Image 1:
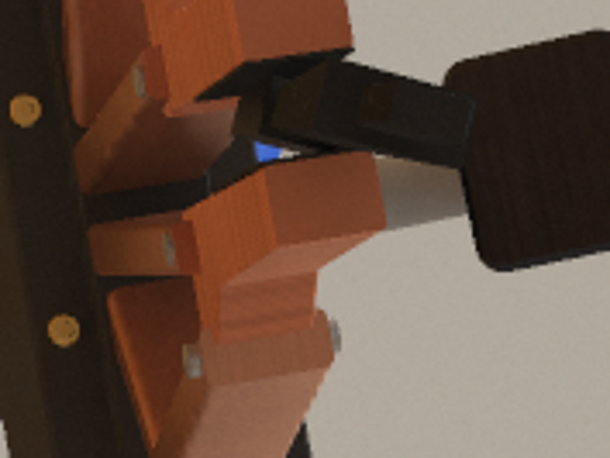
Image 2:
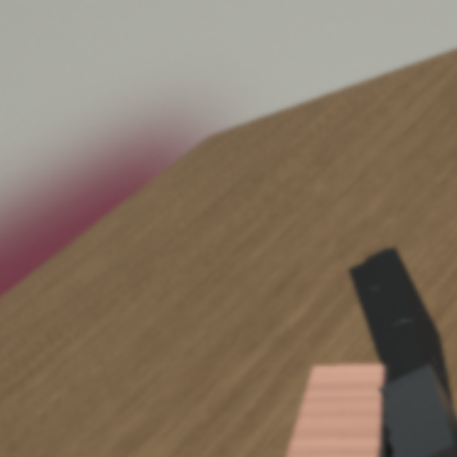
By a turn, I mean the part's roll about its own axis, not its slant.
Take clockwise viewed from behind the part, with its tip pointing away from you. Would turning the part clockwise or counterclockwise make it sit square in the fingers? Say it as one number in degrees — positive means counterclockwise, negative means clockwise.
-23
